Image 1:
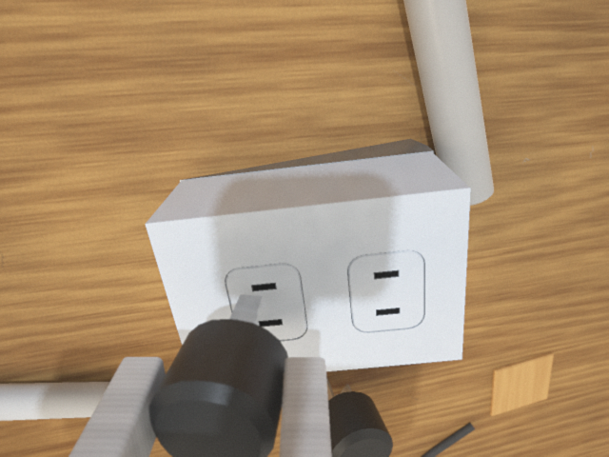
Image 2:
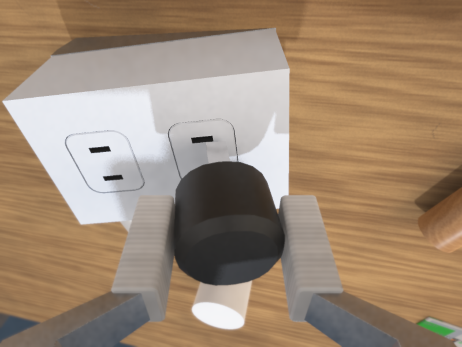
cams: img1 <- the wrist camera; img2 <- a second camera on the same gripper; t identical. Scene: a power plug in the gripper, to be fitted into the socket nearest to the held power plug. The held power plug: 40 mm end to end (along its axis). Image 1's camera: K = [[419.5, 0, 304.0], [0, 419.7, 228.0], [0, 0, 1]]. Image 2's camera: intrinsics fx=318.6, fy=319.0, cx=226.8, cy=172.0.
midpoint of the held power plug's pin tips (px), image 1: (253, 315)
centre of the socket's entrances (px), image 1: (267, 305)
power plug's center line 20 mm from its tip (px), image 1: (234, 366)
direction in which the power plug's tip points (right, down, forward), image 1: [0.12, -0.44, 0.89]
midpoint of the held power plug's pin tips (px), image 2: (216, 159)
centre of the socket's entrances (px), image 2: (205, 154)
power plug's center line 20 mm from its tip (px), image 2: (222, 201)
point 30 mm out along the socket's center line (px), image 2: (199, 223)
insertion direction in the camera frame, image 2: [0.00, -0.65, 0.76]
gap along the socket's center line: 3 mm
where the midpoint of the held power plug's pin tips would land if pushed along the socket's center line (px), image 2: (216, 152)
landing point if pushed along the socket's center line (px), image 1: (254, 308)

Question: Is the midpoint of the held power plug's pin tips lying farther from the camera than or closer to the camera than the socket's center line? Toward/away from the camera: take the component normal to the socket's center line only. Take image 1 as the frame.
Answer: farther

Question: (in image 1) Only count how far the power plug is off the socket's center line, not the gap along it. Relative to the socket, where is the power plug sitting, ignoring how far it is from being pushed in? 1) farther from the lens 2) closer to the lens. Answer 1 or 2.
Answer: 1

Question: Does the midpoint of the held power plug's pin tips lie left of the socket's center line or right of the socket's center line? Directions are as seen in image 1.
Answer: left

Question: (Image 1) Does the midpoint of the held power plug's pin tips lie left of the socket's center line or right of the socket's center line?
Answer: left

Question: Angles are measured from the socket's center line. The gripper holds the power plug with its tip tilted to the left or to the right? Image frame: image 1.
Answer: The tip is tilted to the right.

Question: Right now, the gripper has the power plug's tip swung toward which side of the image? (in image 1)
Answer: Right

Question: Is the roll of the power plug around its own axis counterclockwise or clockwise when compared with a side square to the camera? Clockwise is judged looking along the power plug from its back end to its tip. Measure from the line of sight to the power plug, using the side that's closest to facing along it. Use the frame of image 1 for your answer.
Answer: counterclockwise

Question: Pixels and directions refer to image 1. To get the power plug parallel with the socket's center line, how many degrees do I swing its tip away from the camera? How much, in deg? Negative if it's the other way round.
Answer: +2.3

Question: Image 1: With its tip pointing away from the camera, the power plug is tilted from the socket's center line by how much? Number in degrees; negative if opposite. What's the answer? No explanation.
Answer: -2.3

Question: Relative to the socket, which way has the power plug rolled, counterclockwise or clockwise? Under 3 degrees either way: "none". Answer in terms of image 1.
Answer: clockwise
